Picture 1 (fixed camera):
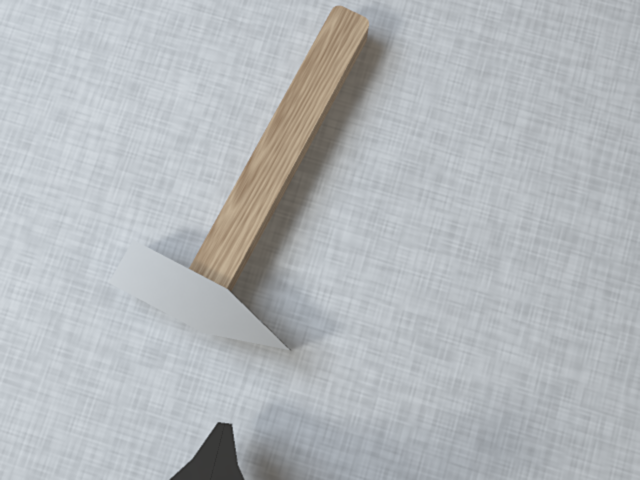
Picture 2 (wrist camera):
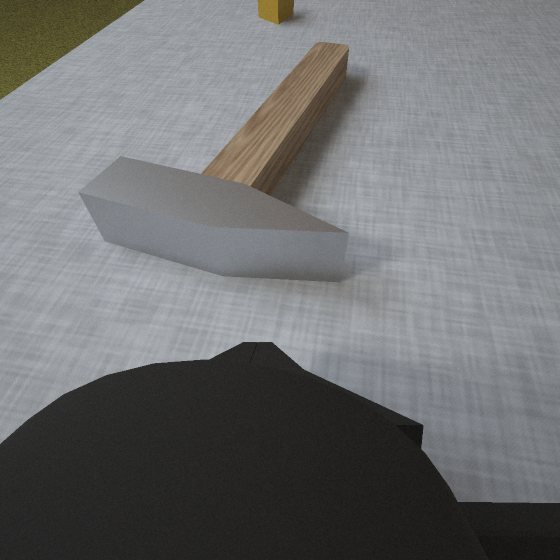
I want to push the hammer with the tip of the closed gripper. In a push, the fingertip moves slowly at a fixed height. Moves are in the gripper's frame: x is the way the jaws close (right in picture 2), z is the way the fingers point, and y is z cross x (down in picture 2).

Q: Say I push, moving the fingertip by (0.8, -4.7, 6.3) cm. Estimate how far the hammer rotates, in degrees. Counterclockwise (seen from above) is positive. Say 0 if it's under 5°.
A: 20
